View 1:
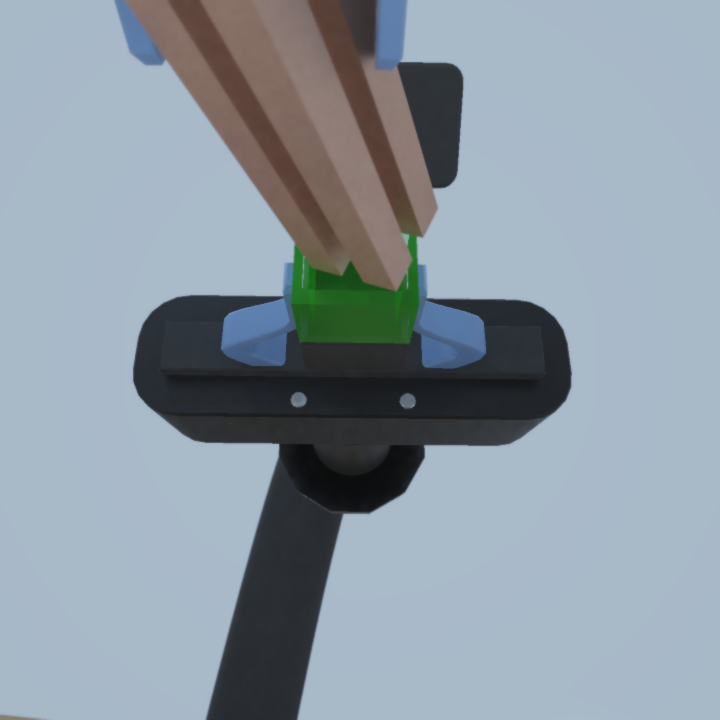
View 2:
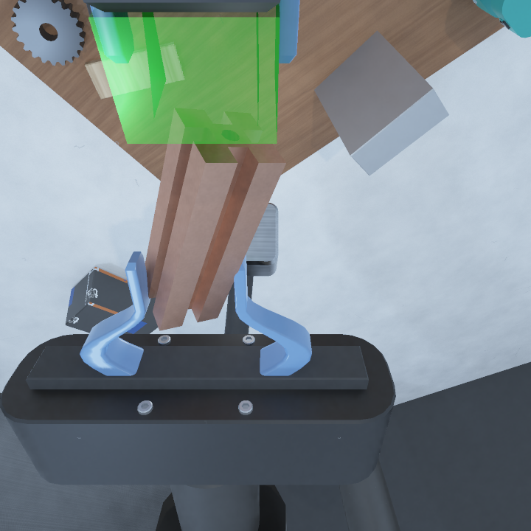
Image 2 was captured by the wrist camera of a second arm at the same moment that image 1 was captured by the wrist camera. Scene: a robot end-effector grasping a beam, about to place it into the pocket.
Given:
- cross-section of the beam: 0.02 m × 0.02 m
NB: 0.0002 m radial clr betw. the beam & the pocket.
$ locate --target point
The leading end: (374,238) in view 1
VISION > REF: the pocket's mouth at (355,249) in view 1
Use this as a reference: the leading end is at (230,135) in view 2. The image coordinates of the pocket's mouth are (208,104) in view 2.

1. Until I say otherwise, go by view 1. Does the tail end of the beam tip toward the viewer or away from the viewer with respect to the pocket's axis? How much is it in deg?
3° away
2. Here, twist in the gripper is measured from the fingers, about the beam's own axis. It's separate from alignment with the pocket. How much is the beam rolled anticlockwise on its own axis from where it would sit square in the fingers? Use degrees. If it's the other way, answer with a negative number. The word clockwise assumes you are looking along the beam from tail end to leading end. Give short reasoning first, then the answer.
Across its leading end, its midline runs from (352,279) to (394,199)
Square in the fingers, that would run from (374,279) to (373,200)
So it's rolled about 27° clockwise
Answer: -27
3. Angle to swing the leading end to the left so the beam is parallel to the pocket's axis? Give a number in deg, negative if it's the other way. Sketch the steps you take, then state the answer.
Leading end at (374,238)
30 mm back along its center line: (319,125)
If it were straight, that would be at (382,128)
The difference has a component of 63.7 px to the left
At about 6.46 px/mm, that's 63.7 / 6.46 = 9.9 mm
Its tail end leans asin(9.9 / 30) = 19° that way, so its leading end points to the right
Answer: 19
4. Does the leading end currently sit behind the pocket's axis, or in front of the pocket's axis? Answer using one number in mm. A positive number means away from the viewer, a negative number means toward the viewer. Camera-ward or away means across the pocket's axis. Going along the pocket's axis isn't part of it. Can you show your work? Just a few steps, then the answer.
View 1: leading end at (374,238), pocket at (355,249)
View 2: leading end at (230,135), pocket at (208,104)
Let g be the gap along the axis, d the offset away from view 1's camera, and s the offset to the right in view 1
s ≈ 3.8 mm
In view 1 it looks 2.2 mm out along the axis: 0.53 g + 0.85 d - 0.02 s = 2.2
In view 2 it looks 6.9 mm out along the axis: 0.87 g + 0.49 d + 0.05 s = 6.9
Solving: g = 9.6 mm, d = -3.3 mm
Answer: -3.3
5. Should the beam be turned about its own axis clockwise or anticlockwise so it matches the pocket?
anticlockwise
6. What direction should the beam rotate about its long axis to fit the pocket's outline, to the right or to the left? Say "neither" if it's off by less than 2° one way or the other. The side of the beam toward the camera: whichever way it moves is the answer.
right
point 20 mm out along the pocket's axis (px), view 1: (357,191)
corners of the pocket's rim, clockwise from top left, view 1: (311,210), (400,211), (402,290), (307,289)
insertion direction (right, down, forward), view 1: [-0.02, 0.36, 0.93]
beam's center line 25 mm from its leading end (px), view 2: (205,215)
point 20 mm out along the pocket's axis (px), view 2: (217,181)
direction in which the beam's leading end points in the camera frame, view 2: [0.33, -0.64, -0.69]
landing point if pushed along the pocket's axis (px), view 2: (227,95)
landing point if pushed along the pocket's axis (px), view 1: (372,262)
